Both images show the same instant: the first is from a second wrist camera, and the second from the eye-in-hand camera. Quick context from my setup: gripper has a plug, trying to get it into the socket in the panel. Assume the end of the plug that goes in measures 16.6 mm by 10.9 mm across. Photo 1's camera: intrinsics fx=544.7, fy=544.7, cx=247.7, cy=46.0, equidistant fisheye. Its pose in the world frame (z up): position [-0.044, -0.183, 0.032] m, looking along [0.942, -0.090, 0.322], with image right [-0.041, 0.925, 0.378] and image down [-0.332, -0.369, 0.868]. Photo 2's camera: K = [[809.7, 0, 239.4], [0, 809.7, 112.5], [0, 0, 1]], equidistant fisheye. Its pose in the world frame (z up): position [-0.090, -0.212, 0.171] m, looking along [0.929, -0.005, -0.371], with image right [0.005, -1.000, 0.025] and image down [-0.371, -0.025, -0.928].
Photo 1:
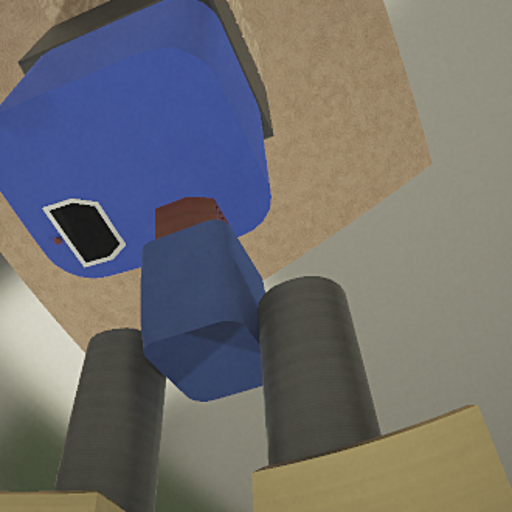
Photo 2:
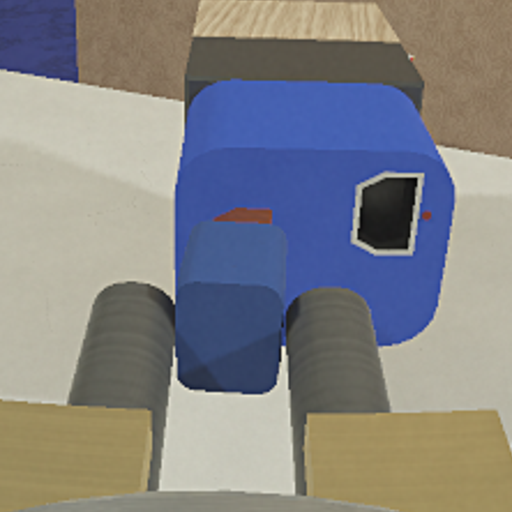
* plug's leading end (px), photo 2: (241, 248)
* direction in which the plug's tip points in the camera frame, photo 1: [-0.13, -0.39, 0.91]
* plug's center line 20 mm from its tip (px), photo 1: (207, 305)
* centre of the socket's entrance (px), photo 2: (386, 214)
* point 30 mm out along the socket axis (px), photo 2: (413, 298)
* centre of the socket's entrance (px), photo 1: (87, 231)
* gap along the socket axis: 12.6 mm
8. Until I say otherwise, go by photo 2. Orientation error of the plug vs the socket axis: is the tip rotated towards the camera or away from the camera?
away
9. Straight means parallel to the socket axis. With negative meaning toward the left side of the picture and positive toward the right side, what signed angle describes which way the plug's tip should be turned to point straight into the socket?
-2°
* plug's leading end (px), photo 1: (199, 227)
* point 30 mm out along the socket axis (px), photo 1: (57, 327)
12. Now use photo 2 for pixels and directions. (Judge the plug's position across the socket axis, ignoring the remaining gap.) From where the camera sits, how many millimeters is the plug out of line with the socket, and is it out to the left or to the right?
29.0 mm, to the left
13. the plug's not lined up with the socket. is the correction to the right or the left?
to the right
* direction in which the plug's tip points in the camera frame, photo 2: [0.06, -0.28, 0.96]
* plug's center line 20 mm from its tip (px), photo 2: (233, 300)
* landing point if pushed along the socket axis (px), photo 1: (202, 190)
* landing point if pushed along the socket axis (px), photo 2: (241, 215)
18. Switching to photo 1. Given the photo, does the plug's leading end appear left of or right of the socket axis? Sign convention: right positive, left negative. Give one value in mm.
23.0
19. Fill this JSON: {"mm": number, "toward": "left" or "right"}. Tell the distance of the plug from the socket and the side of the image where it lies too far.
{"mm": 23.0, "toward": "right"}
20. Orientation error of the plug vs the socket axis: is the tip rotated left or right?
left
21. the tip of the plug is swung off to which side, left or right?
left
